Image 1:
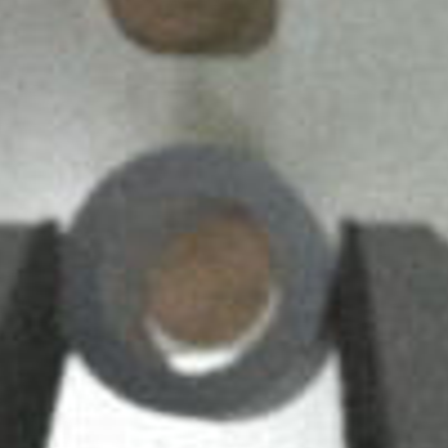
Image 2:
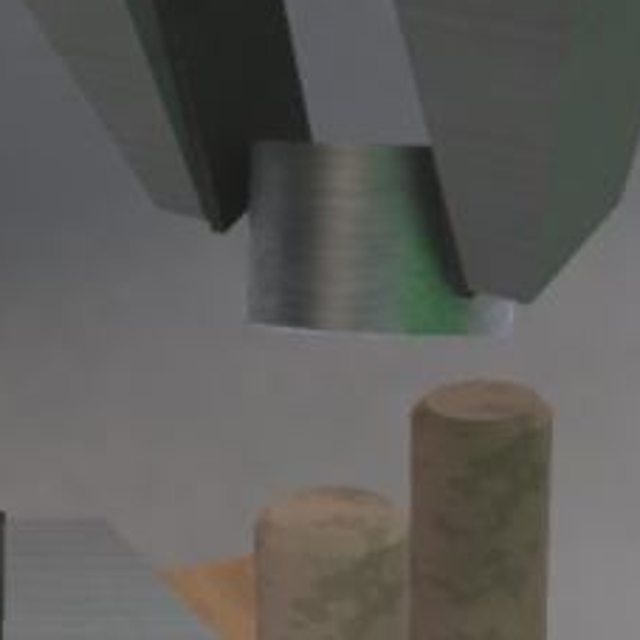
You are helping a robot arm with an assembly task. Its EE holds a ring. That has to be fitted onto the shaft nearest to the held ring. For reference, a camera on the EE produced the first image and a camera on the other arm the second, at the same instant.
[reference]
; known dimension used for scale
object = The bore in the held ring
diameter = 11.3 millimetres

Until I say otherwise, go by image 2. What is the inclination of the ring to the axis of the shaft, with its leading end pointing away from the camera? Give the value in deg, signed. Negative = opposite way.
-16

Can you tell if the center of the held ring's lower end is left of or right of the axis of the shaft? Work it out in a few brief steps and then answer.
Leading end at [375, 329], shaft at [330, 510]
Gap along the axis ≈ 13.3 mm
Pushed straight on, it lands at [376, 516]
Its miss has a component of 45.6 px right
Scale that way ≈ 14.87 px/mm
Offset = 45.6 / 14.87 = 3.1 mm
Answer: right

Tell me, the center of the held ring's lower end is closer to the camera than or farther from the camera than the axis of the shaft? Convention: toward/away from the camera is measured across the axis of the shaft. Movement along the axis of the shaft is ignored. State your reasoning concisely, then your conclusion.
Leading end at [375, 329], shaft at [330, 510]
Gap along the axis ≈ 13.3 mm
Pushed straight on, it lands at [376, 516]
Its miss has a component of 6.4 px closer to the camera
Scale that way ≈ 5.98 px/mm
Offset = 6.4 / 5.98 = 1.1 mm
Answer: closer

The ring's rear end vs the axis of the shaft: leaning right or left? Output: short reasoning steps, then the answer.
Leading end at [375, 329]
10 mm back along its center line: [385, 173]
If it were straight, that would be at [374, 179]
The difference has a component of 12.2 px right
At about 15.92 px/mm, that's 12.2 / 15.92 = 0.8 mm
Its rear end leans asin(0.8 / 10) = 5° that way, so its leading end points left
Answer: right
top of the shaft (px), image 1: [202, 284]
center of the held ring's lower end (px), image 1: [224, 300]
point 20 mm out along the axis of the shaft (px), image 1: [166, 329]
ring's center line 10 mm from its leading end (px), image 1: [194, 282]
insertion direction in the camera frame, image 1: [0.07, -0.14, 0.99]
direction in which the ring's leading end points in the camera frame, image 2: [-0.04, 0.98, 0.18]
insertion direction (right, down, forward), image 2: [0.08, 0.90, 0.43]
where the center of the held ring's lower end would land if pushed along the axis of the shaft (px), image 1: [242, 274]

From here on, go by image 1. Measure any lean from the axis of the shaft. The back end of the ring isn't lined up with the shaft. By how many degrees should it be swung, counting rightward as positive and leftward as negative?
+5°

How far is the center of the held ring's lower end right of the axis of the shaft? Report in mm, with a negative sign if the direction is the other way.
+3.1
